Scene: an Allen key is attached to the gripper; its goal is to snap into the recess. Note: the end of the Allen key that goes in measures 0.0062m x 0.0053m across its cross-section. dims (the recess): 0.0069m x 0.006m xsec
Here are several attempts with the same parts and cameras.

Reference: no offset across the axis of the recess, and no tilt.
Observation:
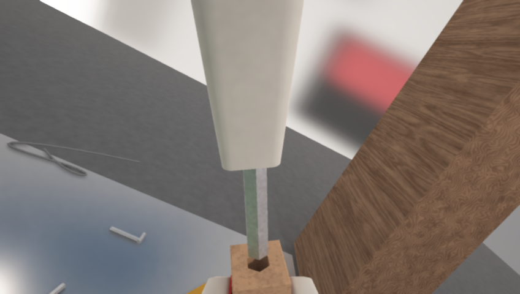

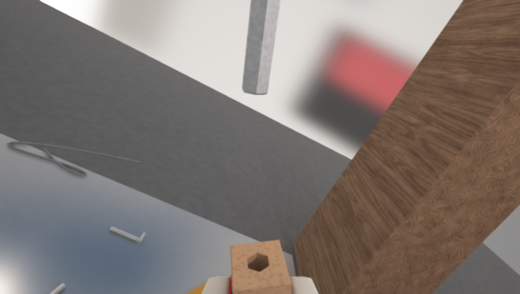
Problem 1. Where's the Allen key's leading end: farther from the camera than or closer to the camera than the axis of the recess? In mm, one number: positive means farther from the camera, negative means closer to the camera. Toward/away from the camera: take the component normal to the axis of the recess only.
2.8
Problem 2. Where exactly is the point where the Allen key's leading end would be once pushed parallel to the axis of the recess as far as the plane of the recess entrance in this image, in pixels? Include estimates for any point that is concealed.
[259, 254]

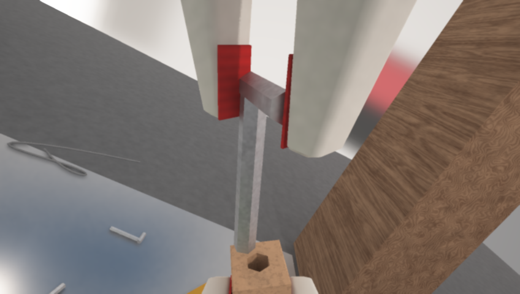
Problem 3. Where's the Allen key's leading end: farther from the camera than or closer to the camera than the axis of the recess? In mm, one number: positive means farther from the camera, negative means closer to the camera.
2.3
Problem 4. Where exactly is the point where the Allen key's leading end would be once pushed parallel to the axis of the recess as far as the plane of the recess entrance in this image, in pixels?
[244, 256]

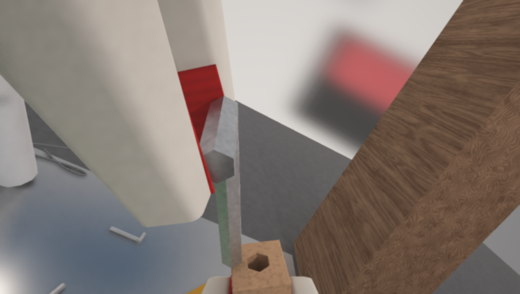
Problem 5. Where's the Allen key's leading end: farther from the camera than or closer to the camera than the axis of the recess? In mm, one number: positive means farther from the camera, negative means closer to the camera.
1.4
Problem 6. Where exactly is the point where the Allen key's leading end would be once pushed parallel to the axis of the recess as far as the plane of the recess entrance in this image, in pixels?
[232, 260]
